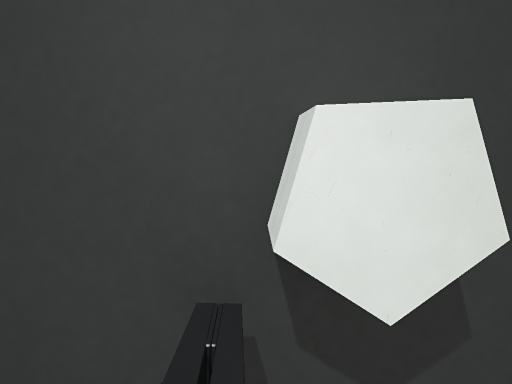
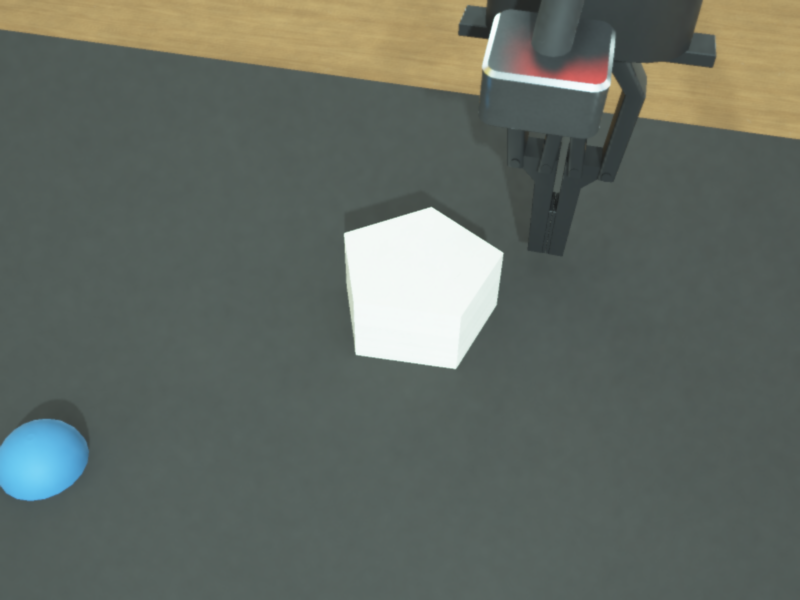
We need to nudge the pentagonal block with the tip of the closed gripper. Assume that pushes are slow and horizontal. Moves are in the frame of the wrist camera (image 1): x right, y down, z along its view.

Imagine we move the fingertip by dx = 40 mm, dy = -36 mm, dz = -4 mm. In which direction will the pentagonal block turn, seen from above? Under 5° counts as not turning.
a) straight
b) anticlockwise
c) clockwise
a
